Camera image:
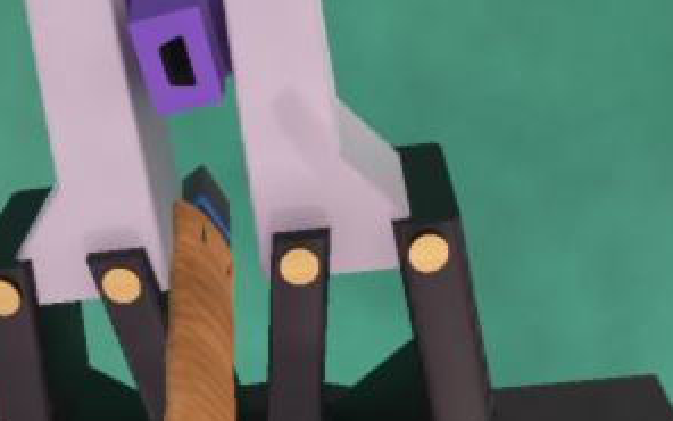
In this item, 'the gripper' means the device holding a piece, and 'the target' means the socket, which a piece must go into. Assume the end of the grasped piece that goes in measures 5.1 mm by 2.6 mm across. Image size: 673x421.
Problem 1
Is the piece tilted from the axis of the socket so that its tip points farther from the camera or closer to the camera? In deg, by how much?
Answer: 9 deg closer

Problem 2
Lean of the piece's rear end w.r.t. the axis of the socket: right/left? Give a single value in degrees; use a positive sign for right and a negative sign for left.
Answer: +3

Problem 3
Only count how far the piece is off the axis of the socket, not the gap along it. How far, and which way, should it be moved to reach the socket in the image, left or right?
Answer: 3.9 mm left

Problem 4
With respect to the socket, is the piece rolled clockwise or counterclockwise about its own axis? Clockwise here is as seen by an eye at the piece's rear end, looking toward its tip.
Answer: Counterclockwise

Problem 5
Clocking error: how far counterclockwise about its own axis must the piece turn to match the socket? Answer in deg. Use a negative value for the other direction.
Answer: -14
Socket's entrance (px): [176, 63]
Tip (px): [204, 189]
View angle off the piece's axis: 39 deg
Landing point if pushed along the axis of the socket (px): [214, 66]
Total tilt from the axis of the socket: 10 deg
